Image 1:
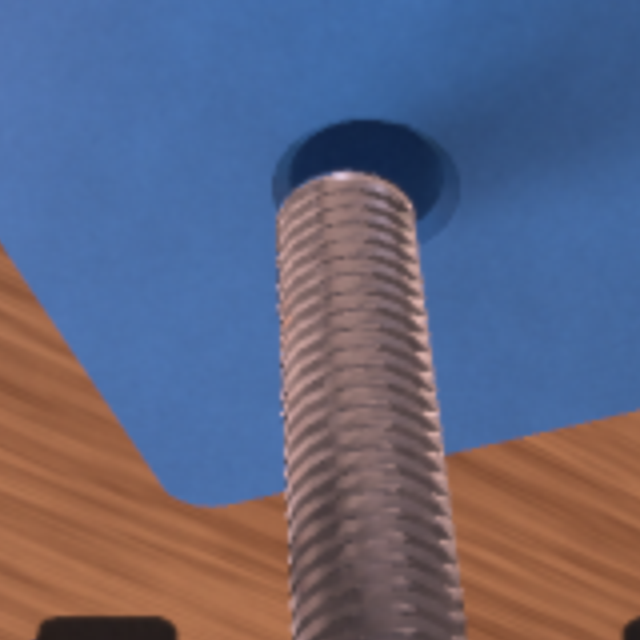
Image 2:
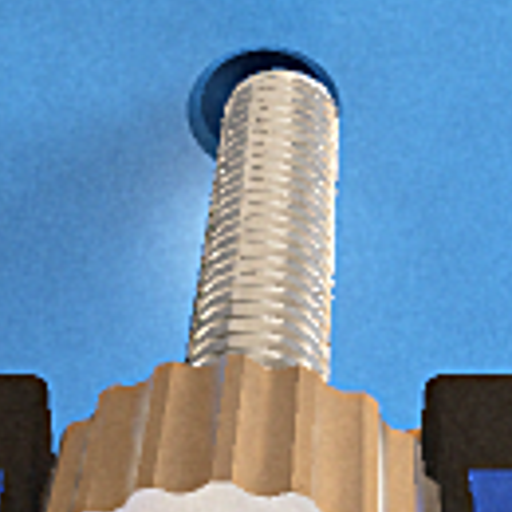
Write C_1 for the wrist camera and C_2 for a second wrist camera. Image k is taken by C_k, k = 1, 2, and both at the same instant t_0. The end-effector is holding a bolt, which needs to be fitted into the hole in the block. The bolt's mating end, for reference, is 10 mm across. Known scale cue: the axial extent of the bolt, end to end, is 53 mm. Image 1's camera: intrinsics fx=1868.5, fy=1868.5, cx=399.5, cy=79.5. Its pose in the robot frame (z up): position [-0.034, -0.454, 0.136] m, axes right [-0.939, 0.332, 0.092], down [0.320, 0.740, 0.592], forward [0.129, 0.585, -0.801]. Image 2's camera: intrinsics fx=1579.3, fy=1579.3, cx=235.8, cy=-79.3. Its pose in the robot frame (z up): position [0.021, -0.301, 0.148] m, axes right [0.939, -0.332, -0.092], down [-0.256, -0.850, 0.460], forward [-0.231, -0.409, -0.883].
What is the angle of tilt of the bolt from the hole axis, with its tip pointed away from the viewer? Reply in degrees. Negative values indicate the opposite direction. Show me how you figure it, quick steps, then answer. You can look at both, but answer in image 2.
If it were straight, the bolt would be seen about 33° from end-on
It's seen about 33° from end-on
Its rear end leans 33 - 33 = 0°
Answer: 0

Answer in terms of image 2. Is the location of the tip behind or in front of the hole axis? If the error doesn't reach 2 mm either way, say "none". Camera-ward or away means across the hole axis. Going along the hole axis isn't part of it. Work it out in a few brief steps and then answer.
Image 2: tip at (281, 116), hole at (263, 111)
Image 1: tip at (344, 220), hole at (366, 190)
Let g be the gap along the axis, d the offset away from image 2's camera, and s the offset to the right in image 2
s ≈ 1.5 mm
In image 2 it looks 0.5 mm out along the axis: 0.54 g + 0.84 d - 0.01 s = 0.5
In image 1 it looks 2.1 mm out along the axis: 0.67 g - 0.74 d + 0.05 s = 2.1
Solving: g = 2.2 mm, d = -0.8 mm
Answer: none

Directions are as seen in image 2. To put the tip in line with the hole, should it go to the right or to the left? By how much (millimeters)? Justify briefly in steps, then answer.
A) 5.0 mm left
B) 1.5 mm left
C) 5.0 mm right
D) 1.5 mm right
Tip at (281, 116), hole at (263, 111)
Gap along the axis ≈ 2.2 mm
Pushed straight in, it lands at (280, 102)
Its miss has a component of 17.3 px to the right
Scale that way ≈ 11.55 px/mm
Offset = 17.3 / 11.55 = 1.5 mm
Answer: B

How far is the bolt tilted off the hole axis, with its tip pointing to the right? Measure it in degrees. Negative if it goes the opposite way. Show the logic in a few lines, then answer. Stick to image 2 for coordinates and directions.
Tip at (281, 116)
30 mm back along its center line: (257, 355)
If it were straight, that would be at (292, 356)
The difference has a component of 34.8 px to the left
At about 14.68 px/mm, that's 34.8 / 14.68 = 2.4 mm
Its rear end leans asin(2.4 / 30) = 5° that way, so its tip points to the right
Answer: 5

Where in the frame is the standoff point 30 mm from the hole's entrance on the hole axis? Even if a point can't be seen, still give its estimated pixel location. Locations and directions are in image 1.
(358, 536)

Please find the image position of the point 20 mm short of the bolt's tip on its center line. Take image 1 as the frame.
(363, 441)

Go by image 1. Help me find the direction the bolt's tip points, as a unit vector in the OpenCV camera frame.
[-0.08, -0.62, 0.78]

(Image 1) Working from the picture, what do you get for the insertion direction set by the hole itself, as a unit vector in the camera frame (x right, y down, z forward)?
[0.00, -0.62, 0.78]

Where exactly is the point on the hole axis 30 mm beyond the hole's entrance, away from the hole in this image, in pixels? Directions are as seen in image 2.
(270, 345)

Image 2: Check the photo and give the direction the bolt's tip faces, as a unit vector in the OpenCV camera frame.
[0.08, -0.43, 0.90]

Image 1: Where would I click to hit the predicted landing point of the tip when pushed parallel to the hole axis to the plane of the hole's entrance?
(345, 199)

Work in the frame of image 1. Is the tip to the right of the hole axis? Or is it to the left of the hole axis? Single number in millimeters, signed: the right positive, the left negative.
-1.4
